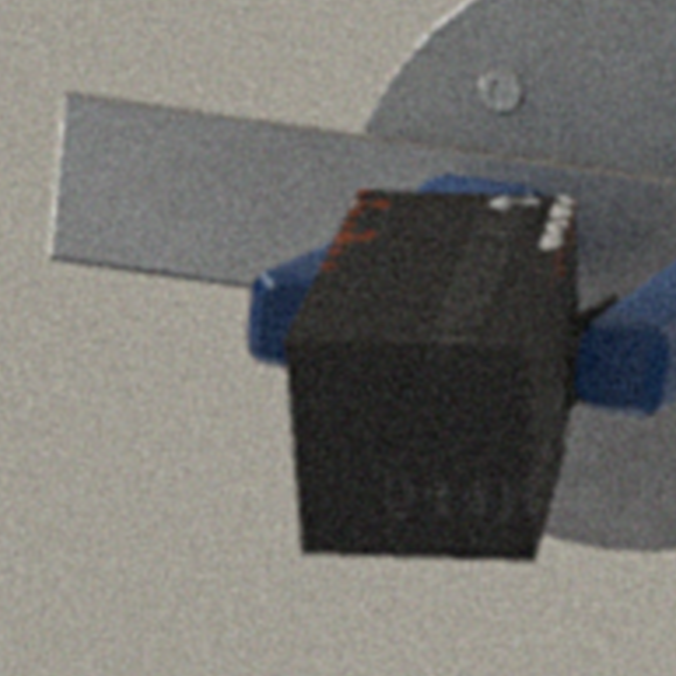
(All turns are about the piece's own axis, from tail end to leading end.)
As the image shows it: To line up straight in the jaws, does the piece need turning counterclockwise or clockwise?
Clockwise

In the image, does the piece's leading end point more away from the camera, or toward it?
Toward

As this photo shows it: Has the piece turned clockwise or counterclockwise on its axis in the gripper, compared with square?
Counterclockwise
